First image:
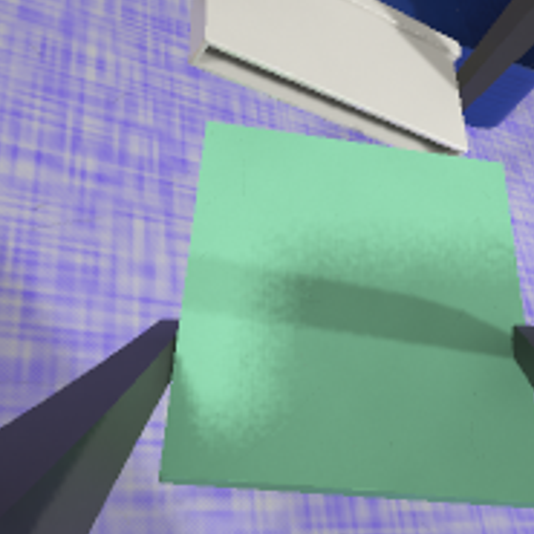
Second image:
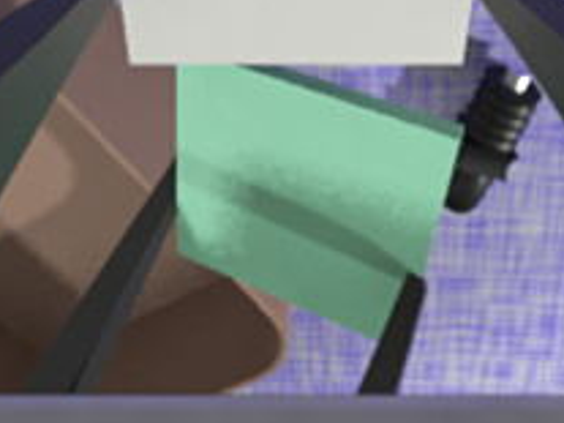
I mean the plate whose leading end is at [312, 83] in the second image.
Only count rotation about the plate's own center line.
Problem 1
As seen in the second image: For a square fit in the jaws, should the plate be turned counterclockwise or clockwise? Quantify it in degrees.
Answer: Clockwise, 11°

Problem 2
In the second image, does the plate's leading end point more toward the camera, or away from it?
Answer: Toward
